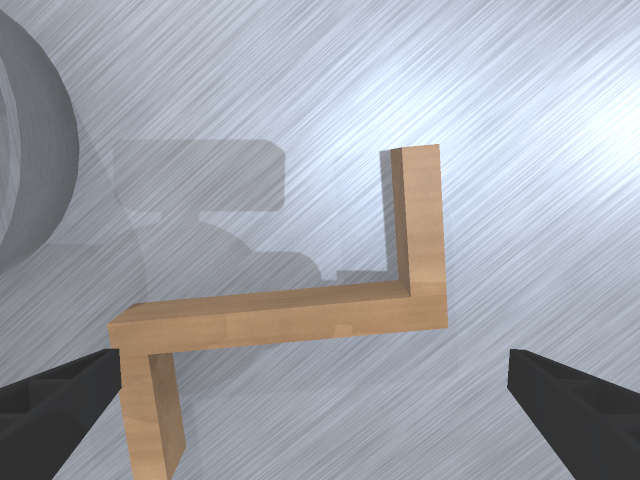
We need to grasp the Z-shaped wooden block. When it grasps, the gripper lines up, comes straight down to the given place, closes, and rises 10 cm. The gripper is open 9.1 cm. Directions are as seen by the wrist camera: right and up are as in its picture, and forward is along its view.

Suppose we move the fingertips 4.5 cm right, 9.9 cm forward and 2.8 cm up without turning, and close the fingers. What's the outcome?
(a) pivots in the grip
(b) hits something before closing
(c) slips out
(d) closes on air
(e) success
e

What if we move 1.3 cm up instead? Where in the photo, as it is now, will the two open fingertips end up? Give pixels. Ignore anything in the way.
[120, 314] and [508, 315]

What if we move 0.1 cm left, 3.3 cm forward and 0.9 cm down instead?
[162, 368] and [461, 368]

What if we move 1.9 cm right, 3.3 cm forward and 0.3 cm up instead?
[227, 328] and [527, 328]

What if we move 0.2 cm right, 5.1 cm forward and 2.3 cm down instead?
[190, 395] and [456, 395]
